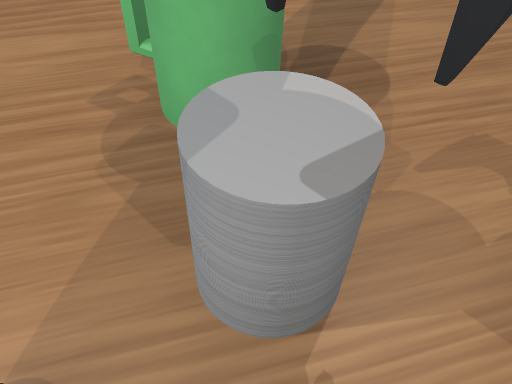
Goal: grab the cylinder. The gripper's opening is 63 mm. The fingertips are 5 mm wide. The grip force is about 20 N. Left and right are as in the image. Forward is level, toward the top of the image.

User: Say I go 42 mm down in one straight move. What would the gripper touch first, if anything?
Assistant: Nothing
